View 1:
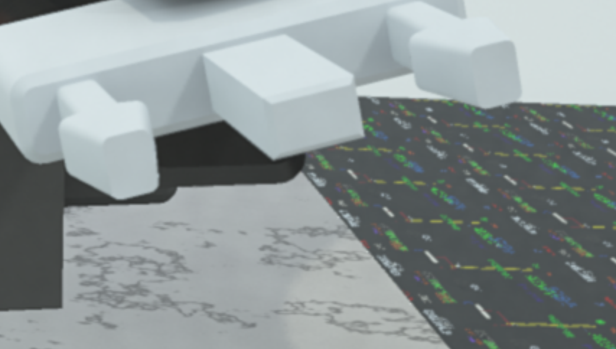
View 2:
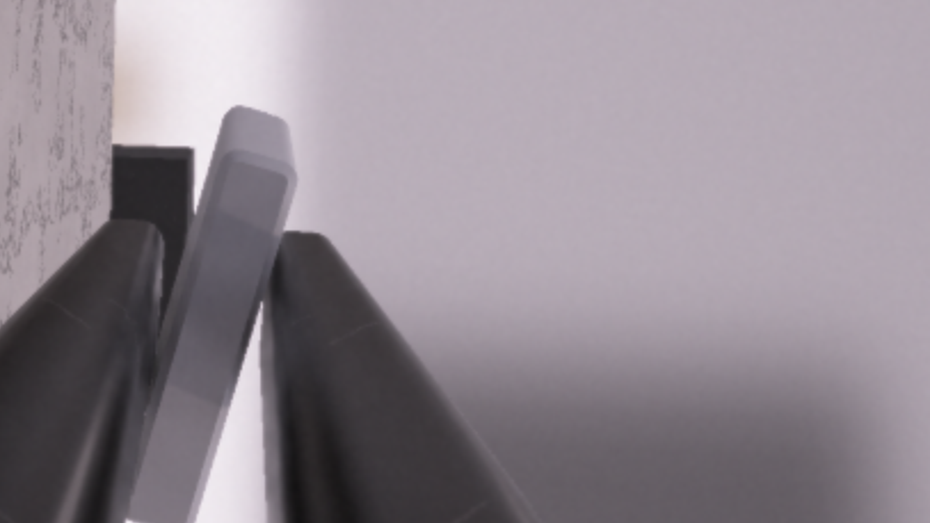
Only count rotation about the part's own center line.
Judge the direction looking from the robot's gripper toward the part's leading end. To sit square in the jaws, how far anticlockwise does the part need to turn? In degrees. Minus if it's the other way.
12

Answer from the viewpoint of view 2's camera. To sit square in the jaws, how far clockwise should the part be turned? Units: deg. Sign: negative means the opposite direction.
-12
